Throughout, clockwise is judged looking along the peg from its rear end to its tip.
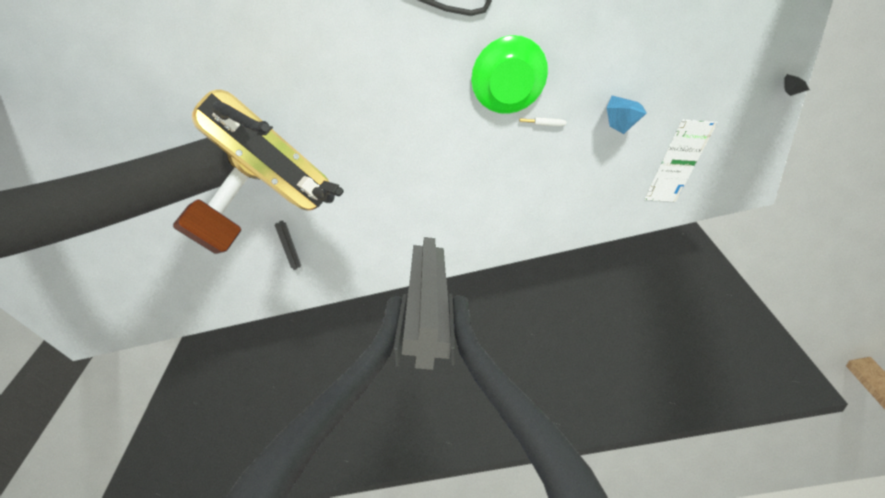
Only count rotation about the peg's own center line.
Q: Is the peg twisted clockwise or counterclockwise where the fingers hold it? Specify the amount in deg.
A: 8° clockwise
